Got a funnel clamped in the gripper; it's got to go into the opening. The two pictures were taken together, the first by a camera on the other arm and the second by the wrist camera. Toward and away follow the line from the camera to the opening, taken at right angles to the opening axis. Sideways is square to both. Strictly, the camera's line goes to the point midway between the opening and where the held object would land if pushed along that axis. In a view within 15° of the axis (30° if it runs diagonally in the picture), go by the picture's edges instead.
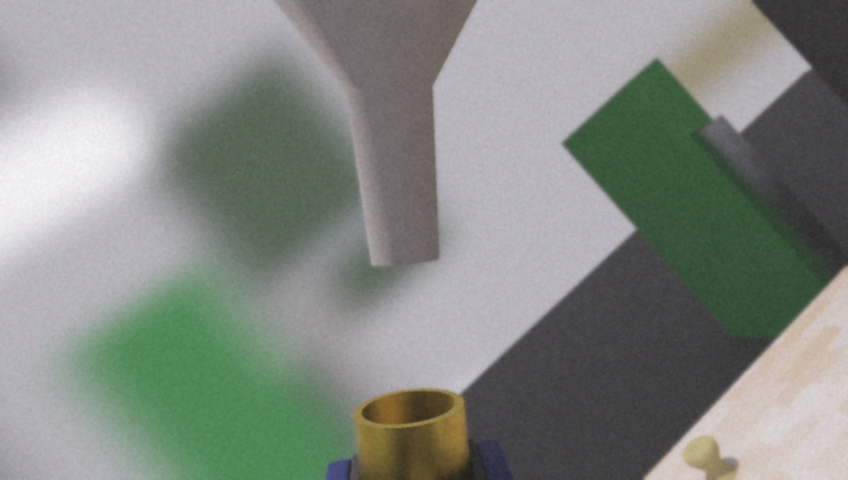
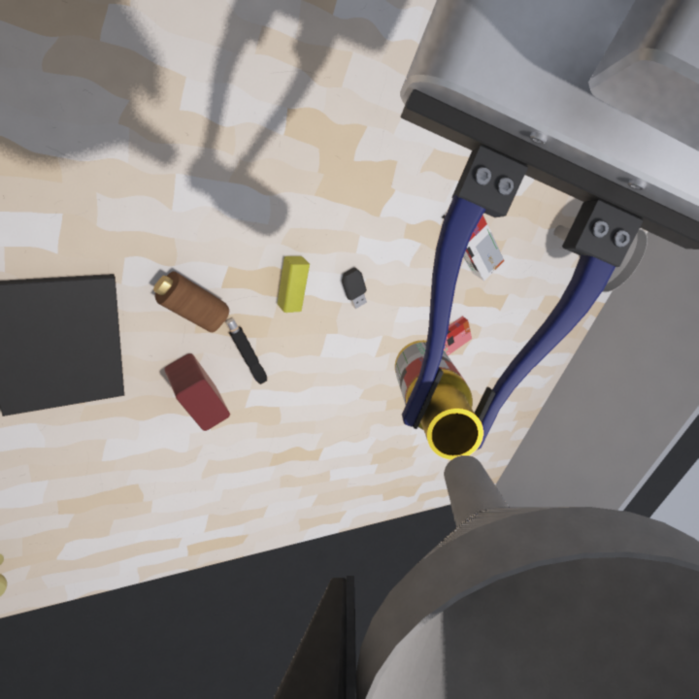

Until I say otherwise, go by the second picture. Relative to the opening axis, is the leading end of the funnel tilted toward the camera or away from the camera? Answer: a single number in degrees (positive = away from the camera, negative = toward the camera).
1

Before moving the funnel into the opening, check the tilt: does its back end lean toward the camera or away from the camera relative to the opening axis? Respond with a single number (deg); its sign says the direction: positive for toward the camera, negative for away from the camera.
1

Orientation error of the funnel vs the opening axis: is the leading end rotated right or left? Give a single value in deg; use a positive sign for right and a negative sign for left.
0
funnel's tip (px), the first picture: (405, 261)
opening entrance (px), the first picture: (408, 406)
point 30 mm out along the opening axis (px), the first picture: (388, 230)
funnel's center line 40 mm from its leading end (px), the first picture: (383, 20)
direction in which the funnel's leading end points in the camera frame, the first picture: [0.09, 0.99, 0.07]
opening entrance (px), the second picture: (455, 434)
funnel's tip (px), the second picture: (463, 473)
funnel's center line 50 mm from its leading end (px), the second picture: (519, 601)
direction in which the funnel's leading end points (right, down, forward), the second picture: [0.00, -0.27, 0.96]
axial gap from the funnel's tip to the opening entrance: 24.4 mm
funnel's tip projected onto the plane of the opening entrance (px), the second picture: (446, 435)
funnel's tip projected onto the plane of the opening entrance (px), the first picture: (421, 401)

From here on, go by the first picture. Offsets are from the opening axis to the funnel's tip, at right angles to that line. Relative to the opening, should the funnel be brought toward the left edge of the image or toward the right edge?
It should be brought toward the left edge.

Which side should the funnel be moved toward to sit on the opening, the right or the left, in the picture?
left
